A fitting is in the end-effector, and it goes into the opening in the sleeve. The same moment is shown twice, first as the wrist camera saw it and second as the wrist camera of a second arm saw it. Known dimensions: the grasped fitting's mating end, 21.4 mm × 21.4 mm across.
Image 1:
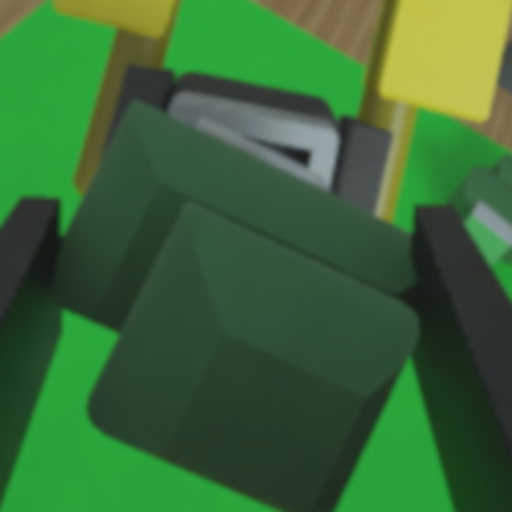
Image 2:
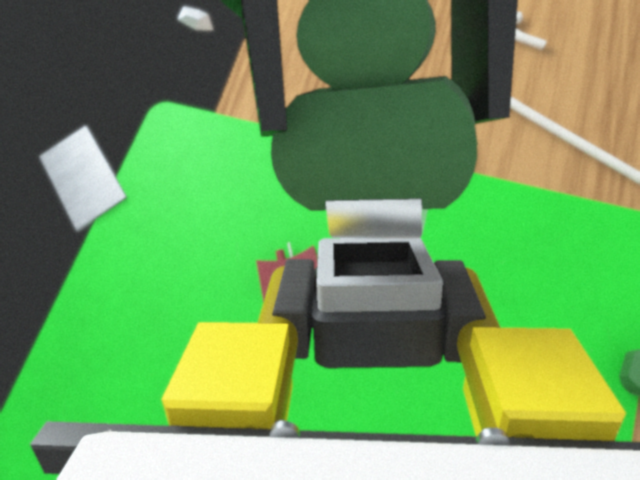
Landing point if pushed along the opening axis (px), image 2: x=381, y=260
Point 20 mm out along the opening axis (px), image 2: x=375, y=183
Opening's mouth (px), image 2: x=374, y=257
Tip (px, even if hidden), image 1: x=230, y=206
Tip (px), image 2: x=382, y=222
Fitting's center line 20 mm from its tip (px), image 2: x=376, y=142
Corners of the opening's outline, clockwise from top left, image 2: x=332, y=243, x=409, y=241, x=424, y=275, x=333, y=276

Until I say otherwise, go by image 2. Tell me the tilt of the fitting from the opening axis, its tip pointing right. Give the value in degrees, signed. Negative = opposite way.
5

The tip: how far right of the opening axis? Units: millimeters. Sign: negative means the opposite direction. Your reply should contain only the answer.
2

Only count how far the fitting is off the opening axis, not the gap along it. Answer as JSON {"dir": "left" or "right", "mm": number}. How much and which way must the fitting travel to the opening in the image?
{"dir": "left", "mm": 2}

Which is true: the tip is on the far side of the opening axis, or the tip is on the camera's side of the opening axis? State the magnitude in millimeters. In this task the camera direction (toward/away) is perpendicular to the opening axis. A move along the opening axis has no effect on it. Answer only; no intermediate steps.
2 mm to the camera's side

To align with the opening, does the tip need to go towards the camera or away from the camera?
Away

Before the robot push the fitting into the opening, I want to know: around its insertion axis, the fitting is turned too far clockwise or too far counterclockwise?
Too far clockwise

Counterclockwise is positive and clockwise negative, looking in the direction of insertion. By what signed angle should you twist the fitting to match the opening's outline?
+15°

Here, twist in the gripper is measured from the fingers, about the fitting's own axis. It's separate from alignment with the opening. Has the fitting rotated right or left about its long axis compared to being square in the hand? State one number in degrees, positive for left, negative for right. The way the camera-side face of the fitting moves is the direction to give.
25
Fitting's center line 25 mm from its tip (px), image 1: x=242, y=276
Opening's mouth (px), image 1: x=238, y=199
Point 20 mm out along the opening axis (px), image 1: x=236, y=245
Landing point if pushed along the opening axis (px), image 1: x=232, y=185

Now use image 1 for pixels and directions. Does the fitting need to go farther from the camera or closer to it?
Farther from the camera, by 2 mm.

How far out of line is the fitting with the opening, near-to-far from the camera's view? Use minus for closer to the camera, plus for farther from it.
-2 mm
